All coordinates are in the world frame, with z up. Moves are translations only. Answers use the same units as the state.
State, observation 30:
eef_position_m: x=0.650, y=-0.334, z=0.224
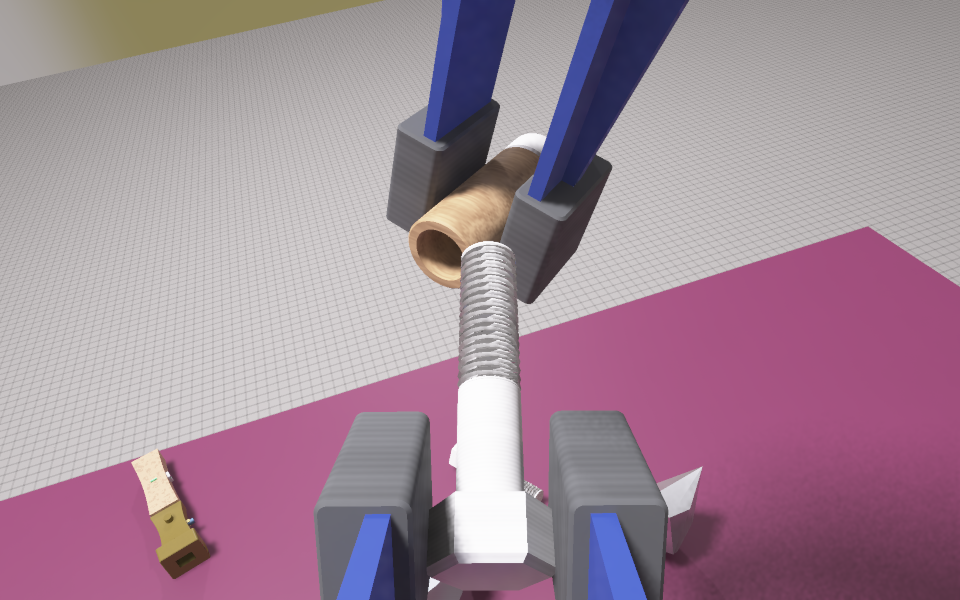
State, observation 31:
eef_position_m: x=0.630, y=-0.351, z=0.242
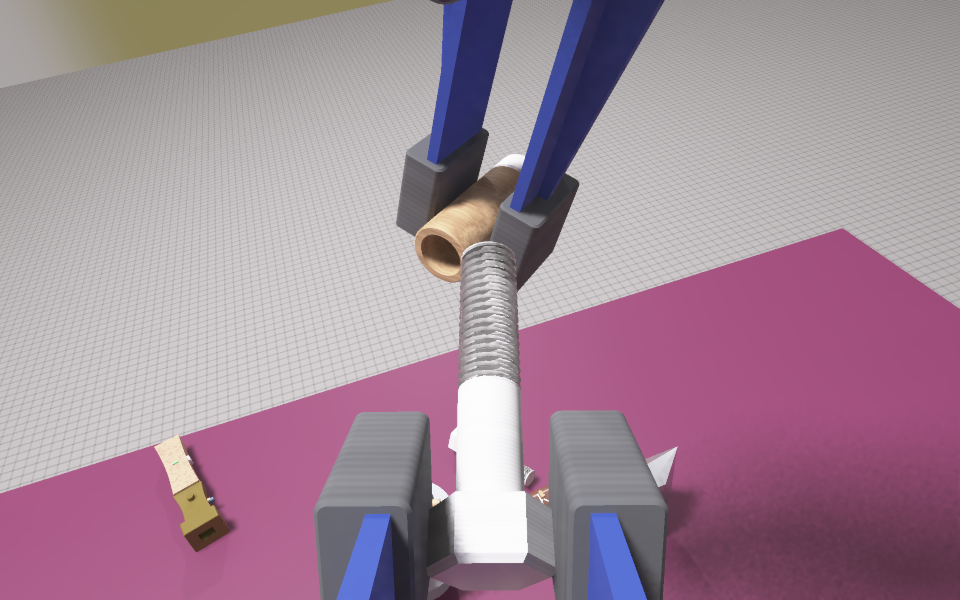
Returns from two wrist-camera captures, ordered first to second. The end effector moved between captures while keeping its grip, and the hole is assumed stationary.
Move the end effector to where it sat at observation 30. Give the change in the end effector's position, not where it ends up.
x=0.020, y=0.017, z=-0.018
